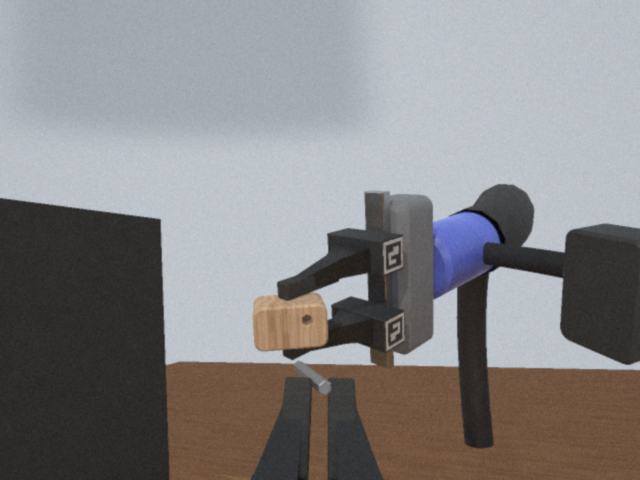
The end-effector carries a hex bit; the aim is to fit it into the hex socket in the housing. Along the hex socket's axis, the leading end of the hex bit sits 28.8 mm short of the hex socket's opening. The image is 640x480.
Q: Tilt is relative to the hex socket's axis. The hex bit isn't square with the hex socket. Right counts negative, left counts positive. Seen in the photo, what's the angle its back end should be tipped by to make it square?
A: 12°

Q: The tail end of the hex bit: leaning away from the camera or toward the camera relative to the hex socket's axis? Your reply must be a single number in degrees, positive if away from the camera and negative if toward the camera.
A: -13

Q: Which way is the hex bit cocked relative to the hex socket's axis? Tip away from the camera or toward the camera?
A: away

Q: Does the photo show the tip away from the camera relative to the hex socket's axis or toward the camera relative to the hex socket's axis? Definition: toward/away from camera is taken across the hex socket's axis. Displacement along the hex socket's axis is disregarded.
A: away

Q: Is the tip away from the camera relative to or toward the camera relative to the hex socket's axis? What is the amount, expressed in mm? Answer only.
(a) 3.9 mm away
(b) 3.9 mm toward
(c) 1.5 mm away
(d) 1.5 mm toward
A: a

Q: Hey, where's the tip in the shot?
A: [298, 366]

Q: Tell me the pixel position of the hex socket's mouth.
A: [307, 320]

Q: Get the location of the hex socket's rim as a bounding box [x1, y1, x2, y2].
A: [301, 315, 312, 325]

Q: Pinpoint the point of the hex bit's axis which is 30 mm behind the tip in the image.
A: [323, 386]

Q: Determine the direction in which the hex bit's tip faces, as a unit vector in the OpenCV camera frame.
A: [-0.28, 0.08, 0.96]

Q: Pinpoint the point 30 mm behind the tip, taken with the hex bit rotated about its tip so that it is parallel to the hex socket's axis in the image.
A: [307, 416]

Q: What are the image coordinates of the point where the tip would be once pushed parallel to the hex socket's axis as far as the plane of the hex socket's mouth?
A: [292, 333]
